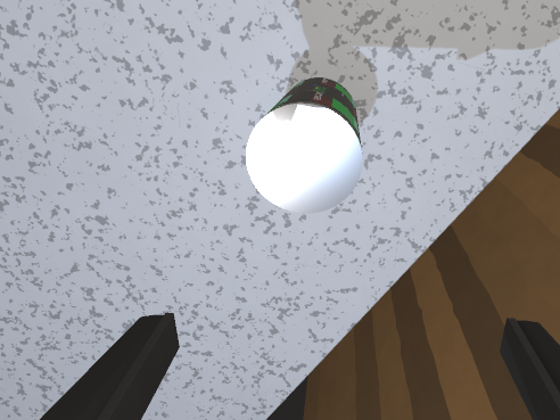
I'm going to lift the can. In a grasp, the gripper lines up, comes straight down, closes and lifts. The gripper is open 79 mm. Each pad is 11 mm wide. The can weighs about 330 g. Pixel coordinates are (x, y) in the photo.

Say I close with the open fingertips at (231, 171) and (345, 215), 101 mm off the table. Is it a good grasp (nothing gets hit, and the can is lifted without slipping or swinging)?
No
